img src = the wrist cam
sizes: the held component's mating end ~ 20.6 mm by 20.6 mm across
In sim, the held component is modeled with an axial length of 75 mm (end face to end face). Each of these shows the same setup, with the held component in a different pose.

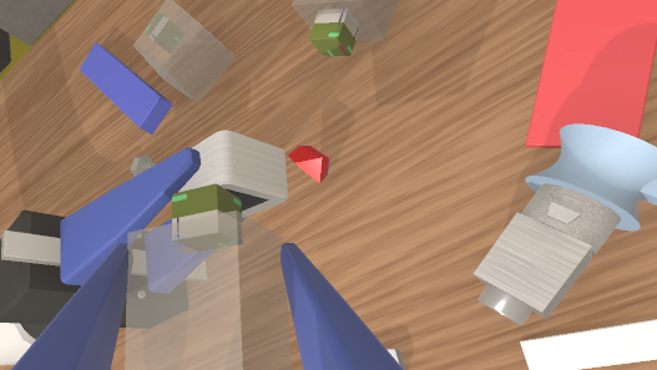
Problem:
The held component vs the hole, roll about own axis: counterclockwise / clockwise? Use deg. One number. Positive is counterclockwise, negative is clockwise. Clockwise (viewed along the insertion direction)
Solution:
-23
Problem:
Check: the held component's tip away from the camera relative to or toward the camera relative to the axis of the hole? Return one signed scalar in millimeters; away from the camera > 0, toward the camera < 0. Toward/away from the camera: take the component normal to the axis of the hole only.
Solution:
-10
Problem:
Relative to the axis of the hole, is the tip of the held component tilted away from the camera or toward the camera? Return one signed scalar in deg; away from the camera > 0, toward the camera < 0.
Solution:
0
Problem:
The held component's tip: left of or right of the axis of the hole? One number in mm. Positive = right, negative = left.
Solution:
-9
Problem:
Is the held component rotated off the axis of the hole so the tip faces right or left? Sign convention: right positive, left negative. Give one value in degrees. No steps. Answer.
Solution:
0
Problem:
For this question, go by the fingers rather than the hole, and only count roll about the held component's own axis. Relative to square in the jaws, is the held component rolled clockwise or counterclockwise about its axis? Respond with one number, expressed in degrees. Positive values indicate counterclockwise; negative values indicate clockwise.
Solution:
30
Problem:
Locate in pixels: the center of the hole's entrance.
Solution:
[229, 202]

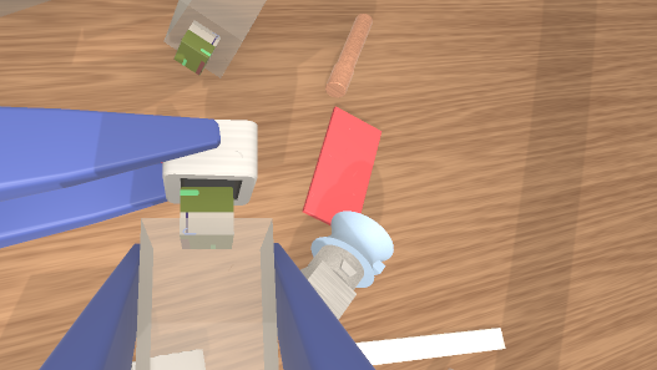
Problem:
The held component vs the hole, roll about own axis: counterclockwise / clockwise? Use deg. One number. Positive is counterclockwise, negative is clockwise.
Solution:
2
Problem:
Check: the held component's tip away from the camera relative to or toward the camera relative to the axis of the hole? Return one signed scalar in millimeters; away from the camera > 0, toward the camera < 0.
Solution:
3
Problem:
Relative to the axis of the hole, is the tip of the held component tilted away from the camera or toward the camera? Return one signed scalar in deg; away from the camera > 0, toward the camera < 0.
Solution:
2
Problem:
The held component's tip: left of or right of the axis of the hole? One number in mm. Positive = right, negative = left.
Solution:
-1
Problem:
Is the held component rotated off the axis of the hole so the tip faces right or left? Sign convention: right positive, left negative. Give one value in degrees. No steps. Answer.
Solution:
-1
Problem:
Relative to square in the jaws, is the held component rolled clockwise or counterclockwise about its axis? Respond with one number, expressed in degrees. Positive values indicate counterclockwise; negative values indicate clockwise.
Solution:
0
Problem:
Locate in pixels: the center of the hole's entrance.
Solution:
[210, 189]
